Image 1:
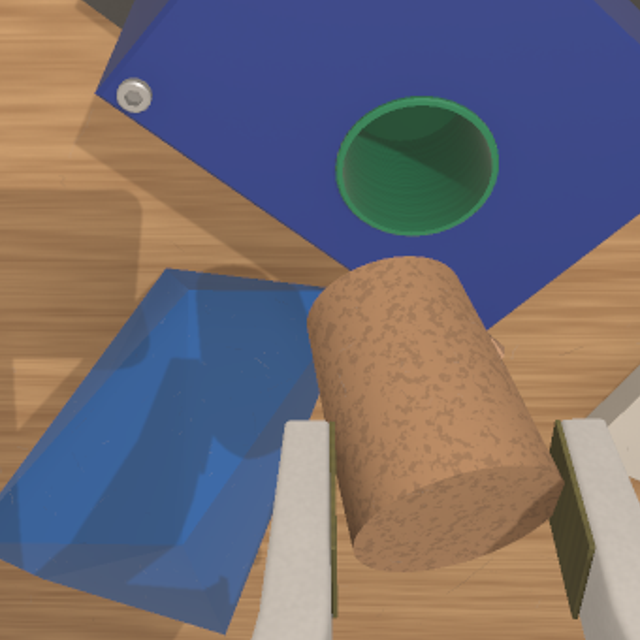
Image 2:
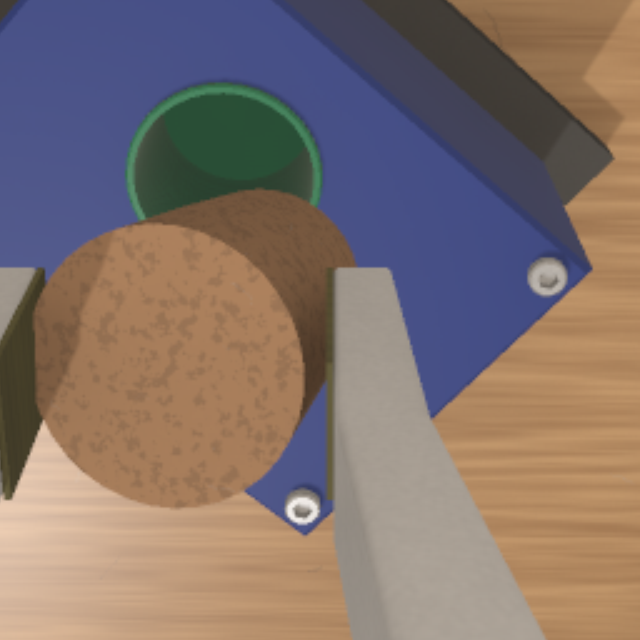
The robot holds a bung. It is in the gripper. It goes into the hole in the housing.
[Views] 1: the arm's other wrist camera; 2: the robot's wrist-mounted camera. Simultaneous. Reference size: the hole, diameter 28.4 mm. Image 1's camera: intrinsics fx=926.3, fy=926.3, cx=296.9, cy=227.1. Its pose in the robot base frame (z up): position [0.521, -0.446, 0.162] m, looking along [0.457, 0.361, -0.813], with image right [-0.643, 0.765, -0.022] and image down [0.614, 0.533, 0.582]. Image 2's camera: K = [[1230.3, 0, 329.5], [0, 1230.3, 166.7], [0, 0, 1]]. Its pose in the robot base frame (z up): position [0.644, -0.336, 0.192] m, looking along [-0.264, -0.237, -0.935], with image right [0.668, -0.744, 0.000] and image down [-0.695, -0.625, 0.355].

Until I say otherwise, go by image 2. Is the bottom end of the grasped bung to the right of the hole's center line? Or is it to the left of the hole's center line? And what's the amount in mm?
Right, 8 mm
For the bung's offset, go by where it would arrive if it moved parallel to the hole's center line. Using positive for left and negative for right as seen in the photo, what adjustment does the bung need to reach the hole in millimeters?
+8 mm
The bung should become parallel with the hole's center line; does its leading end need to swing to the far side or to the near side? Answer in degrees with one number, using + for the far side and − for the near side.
-10.3
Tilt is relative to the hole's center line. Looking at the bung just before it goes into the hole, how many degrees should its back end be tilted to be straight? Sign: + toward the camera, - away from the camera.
-10.3°
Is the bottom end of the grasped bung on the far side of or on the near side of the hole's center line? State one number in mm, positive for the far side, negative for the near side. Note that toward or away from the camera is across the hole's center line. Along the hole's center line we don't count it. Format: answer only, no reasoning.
-2
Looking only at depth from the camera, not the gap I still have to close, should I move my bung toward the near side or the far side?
Toward the far side.
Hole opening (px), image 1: x=417, y=171
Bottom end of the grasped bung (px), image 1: x=384, y=309
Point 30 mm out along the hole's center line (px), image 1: x=432, y=269
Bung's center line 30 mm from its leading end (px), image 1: x=445, y=482
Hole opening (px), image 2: x=223, y=179
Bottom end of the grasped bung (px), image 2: x=264, y=285
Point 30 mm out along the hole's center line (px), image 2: x=205, y=260
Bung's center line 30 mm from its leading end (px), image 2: x=182, y=351
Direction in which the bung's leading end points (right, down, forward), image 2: [0.23, -0.13, 0.96]
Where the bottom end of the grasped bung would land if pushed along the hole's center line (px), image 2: x=276, y=174
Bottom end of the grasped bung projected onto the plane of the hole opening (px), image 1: x=373, y=175
